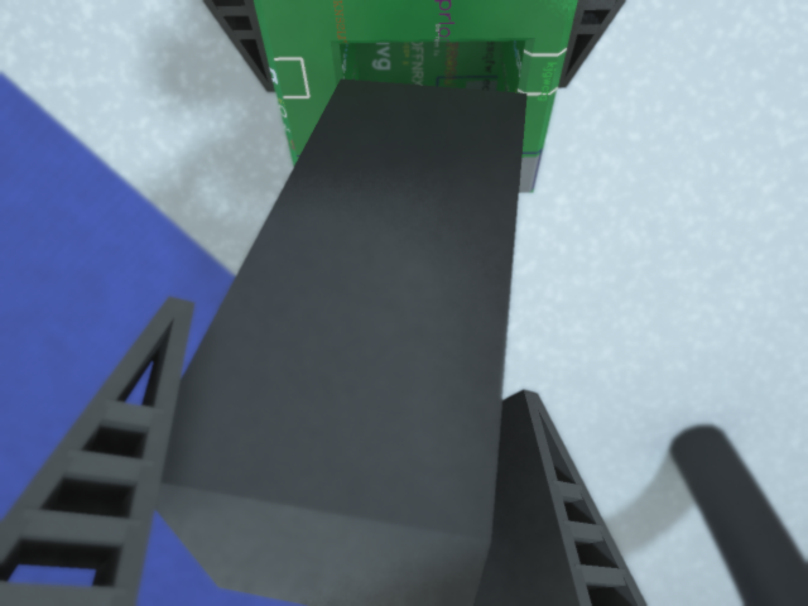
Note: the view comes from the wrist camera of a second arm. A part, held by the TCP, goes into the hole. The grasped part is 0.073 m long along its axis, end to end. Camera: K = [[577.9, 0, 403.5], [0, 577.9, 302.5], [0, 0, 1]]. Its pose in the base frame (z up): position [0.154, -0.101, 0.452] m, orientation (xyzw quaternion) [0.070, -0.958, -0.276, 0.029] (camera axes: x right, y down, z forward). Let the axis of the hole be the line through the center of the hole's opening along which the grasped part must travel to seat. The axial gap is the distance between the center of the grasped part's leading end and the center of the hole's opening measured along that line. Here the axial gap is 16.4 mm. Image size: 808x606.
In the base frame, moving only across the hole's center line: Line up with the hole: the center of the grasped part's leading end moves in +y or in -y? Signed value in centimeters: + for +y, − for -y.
0.3

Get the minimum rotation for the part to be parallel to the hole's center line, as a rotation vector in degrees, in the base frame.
[-6, -10, 4]

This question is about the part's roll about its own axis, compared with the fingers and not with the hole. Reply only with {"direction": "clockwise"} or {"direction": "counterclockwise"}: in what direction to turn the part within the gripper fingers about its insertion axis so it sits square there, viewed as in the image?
{"direction": "clockwise"}

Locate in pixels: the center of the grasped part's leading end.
(429, 165)

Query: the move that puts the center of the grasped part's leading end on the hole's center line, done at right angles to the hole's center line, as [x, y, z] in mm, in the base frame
[-1.0, 2.9, -1.3]

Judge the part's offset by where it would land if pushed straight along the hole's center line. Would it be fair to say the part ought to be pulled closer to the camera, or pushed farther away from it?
pushed

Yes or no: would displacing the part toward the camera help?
No

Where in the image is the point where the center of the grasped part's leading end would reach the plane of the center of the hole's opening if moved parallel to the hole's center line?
(428, 109)

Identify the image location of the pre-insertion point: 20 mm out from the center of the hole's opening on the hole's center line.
(432, 192)

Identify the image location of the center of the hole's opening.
(430, 123)

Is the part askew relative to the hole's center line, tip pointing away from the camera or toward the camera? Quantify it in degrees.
8° away

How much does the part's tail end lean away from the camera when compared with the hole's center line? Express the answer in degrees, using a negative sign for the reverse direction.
-8

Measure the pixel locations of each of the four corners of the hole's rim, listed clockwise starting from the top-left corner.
(338, 47), (526, 44), (503, 182), (355, 184)
